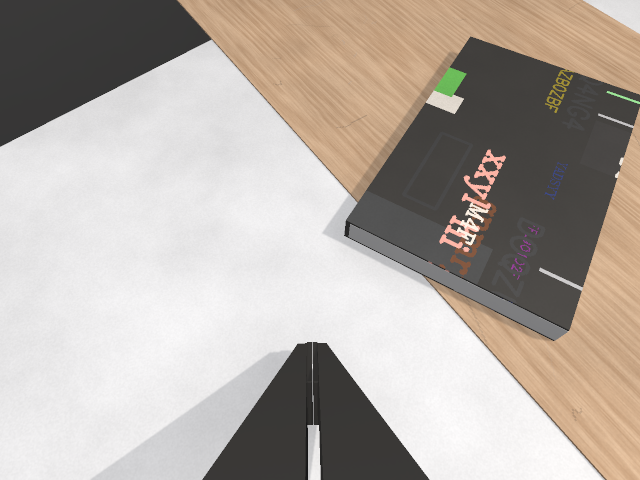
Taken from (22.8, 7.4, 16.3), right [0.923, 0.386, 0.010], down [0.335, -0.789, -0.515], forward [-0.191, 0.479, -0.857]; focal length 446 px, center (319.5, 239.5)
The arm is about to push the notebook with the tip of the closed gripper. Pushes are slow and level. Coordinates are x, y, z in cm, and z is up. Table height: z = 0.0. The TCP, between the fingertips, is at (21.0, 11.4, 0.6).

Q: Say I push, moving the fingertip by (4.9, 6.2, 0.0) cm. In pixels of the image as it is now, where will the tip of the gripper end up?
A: (487, 266)

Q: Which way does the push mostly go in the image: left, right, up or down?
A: right

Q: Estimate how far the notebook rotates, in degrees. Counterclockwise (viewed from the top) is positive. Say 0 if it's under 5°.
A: 8

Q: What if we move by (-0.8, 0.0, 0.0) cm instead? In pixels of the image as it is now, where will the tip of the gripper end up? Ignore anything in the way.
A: (290, 352)
